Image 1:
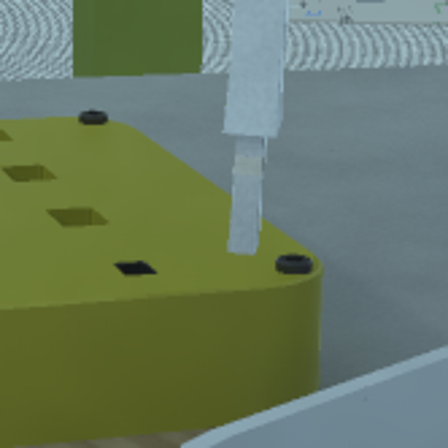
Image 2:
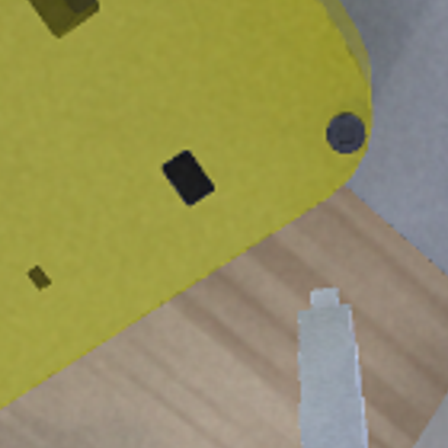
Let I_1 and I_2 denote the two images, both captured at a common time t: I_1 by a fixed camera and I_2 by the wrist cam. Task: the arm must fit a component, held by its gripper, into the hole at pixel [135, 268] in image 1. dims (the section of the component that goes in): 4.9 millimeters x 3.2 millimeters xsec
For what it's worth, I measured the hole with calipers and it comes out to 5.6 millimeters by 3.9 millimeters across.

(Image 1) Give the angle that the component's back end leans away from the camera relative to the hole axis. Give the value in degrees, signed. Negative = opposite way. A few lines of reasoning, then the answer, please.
Tip at (243, 249)
20 mm back along its center line: (256, 75)
If it were straight, that would be at (247, 76)
The difference has a component of 1.6 px away from the camera
At about 1.74 px/mm, that's 1.6 / 1.74 = 0.9 mm
Its back end leans asin(0.9 / 20) = 3° that way, so its tip points towards the camera
Answer: 3
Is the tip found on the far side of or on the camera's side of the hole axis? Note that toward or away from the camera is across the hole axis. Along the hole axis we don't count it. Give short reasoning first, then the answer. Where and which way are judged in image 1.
Image 1: tip at (243, 249), hole at (135, 268)
Image 2: tip at (326, 307), hole at (188, 178)
Let g be the gap along the axis, d the offset away from image 1's camera, and s the offset to the right in image 1
s ≈ 12.8 mm
In image 1 it looks 2.3 mm out along the axis: 0.96 g + 0.28 d - 0.01 s = 2.3
In image 2 it looks 8.7 mm out along the axis: 0.29 g - 0.79 d - 0.54 s = 8.7
Solving: g = 7.5 mm, d = -17.0 mm
Answer: Camera's side
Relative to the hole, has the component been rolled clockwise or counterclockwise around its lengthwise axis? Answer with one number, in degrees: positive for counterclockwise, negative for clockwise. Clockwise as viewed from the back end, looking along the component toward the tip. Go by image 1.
-25
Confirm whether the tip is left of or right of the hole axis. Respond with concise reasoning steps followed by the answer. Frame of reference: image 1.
Tip at (243, 249), hole at (135, 268)
Gap along the axis ≈ 7.4 mm
Pushed straight in, it lands at (241, 311)
Its miss has a component of 107.2 px right
Scale that way ≈ 8.36 px/mm
Offset = 107.2 / 8.36 = 12.8 mm
Answer: Right
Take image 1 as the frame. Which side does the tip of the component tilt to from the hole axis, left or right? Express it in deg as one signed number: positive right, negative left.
-3
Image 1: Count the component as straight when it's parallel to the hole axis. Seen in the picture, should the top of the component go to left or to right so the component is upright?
left
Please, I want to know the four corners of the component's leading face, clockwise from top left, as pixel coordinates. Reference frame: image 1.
(231, 243), (258, 246), (255, 255), (227, 252)
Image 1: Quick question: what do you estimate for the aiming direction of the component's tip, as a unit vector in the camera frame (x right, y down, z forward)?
[-0.06, 0.97, 0.24]
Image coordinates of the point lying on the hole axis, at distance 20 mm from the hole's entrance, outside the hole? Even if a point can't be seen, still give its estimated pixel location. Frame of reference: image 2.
(171, 231)
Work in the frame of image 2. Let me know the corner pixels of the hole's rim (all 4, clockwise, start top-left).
(161, 167), (187, 149), (214, 188), (188, 206)
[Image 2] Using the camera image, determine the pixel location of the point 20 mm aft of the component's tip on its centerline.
(330, 364)
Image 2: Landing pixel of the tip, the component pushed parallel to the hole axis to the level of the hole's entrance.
(327, 286)
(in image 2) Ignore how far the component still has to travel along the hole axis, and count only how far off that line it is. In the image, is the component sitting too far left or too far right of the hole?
Right
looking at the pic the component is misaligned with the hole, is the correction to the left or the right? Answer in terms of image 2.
to the left
